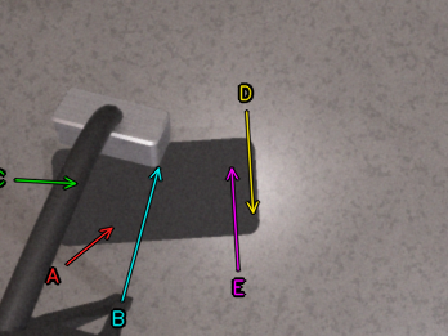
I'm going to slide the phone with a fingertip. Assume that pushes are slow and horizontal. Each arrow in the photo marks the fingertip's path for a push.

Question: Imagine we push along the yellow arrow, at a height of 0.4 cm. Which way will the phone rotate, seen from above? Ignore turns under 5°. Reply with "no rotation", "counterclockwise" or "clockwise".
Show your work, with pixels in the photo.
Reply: The push goes from [246, 111] to [253, 212].
In the photo, it goes mostly down.
The center of mass is at [156, 191].
The push's line passes right of the center of mass.
Pushing down, right of the center of mass, turns it clockwise.
Answer: clockwise
